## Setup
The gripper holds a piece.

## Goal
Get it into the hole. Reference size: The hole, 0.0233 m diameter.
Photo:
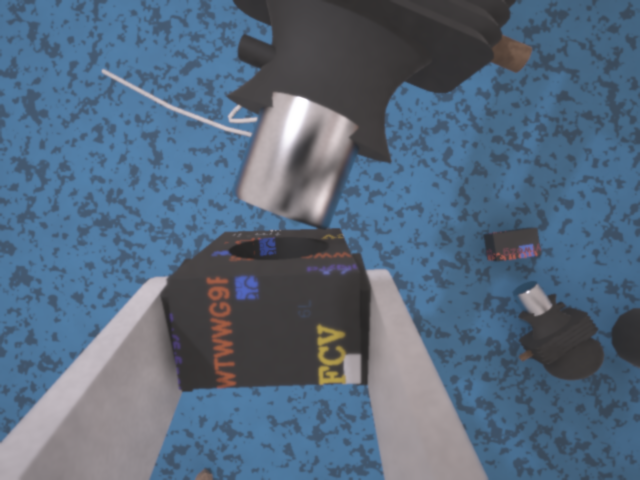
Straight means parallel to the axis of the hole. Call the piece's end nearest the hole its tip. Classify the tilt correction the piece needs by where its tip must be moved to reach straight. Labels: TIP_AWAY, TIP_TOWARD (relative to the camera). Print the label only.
TIP_AWAY

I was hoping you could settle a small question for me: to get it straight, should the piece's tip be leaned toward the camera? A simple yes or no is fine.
No

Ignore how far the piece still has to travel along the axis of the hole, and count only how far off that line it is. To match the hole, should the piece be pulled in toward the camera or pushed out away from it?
Pushed out

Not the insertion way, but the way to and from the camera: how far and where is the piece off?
1.9 mm too close to the camera

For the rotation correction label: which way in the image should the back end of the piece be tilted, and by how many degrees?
Left, 23°
